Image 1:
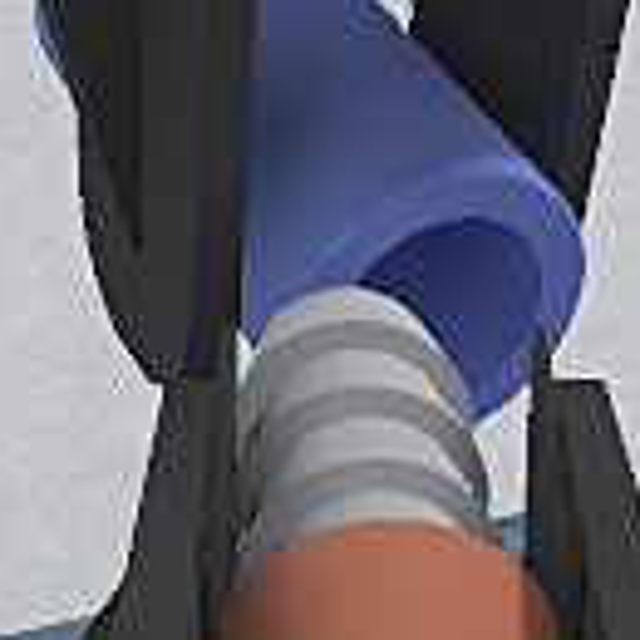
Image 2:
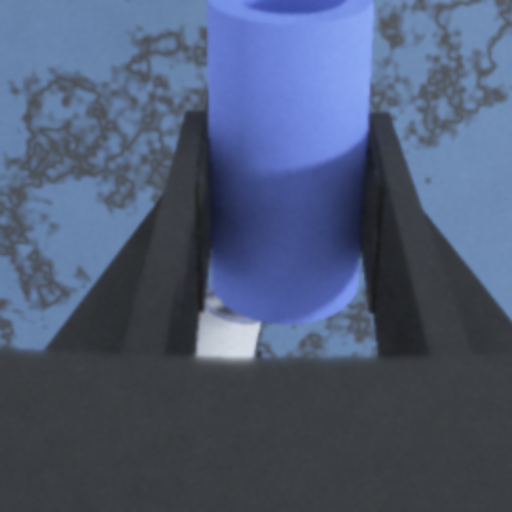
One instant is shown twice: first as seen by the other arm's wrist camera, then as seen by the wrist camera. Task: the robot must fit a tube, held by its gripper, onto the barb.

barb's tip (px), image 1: [343, 371]
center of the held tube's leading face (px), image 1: [439, 317]
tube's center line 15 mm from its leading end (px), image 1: [315, 165]
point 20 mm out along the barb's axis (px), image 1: [322, 215]
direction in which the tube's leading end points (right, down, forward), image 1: [0.43, 0.51, -0.75]
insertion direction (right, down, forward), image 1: [0.06, 0.36, -0.93]
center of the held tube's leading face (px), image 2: [284, 282]
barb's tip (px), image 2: [226, 304]
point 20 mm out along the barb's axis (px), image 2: [291, 159]
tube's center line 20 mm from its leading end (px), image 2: [287, 135]
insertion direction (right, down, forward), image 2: [-0.38, 0.92, 0.11]
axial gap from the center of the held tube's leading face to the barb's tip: 6 mm
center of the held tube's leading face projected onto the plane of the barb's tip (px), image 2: [267, 320]
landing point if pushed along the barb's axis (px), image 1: [449, 363]

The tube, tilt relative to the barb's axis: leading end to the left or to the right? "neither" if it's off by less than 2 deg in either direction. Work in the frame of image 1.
right

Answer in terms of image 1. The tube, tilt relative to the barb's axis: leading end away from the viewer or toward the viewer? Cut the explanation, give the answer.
away

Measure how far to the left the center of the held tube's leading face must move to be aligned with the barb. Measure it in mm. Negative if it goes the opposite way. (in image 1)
5

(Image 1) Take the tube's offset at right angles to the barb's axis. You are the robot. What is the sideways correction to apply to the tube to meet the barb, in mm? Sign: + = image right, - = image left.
-5 mm

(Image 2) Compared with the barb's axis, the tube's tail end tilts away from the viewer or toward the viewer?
toward

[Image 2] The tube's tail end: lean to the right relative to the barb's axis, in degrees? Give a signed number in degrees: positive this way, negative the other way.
-19

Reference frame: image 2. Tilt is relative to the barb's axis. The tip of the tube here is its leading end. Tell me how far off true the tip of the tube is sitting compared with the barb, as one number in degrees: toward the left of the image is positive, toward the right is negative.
-19°
